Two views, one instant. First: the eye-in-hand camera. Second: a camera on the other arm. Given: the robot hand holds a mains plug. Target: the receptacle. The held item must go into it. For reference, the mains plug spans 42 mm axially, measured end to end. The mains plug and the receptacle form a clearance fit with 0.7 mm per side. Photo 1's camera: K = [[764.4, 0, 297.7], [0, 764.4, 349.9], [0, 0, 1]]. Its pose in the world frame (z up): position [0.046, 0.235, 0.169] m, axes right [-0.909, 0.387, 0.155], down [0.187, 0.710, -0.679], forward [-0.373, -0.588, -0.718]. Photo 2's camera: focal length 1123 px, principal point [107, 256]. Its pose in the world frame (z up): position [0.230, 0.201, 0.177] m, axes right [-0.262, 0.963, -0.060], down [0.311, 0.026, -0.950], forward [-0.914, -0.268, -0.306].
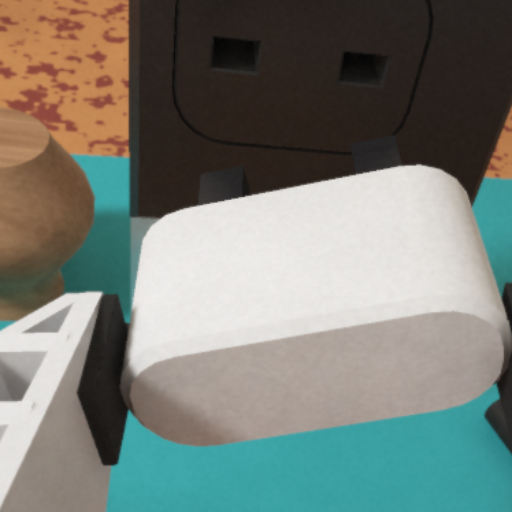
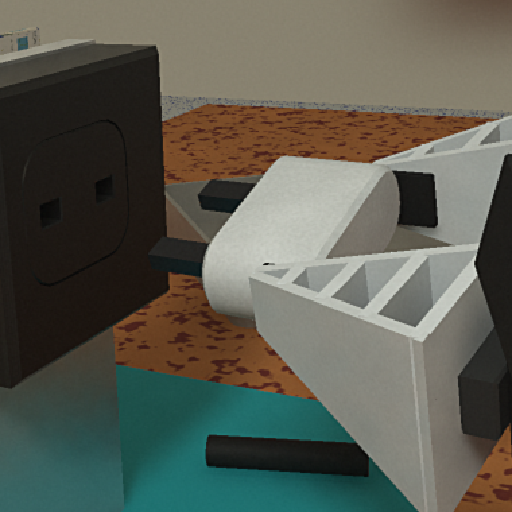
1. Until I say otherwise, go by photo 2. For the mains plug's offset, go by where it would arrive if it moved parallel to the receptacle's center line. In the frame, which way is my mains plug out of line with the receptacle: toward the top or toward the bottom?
bottom
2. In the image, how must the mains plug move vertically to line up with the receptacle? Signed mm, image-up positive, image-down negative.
+2.1 mm
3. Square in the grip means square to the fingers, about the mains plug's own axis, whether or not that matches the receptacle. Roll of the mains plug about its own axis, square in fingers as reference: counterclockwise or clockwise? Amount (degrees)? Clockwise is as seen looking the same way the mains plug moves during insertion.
Counterclockwise, 10°
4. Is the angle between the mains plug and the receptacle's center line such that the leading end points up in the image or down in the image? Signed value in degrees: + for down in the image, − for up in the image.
-1
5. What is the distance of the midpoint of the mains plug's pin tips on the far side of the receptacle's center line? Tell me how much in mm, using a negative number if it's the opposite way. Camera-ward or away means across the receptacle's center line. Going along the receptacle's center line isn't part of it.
-2.0
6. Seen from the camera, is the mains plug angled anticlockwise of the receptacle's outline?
Yes
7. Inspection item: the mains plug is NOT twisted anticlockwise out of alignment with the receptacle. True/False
False
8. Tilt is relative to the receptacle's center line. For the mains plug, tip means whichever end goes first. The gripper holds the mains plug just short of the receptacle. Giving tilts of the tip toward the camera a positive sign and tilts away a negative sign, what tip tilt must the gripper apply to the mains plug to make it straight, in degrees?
+3°
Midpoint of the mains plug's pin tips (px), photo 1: [298, 164]
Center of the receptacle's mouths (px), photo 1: [300, 63]
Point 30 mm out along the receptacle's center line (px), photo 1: [318, 163]
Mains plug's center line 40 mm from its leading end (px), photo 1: [313, 370]
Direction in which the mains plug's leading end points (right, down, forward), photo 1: [-0.04, -0.73, 0.68]
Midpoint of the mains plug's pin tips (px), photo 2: [180, 222]
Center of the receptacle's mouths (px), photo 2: [79, 201]
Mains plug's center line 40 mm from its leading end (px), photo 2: [351, 245]
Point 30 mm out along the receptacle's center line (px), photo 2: [191, 214]
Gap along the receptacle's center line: 28.6 mm
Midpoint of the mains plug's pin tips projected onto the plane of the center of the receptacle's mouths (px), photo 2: [73, 209]
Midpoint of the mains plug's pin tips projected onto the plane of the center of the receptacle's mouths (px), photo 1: [284, 69]
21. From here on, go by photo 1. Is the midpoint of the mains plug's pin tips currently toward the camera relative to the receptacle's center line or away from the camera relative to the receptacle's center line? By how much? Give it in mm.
Away, 0.5 mm
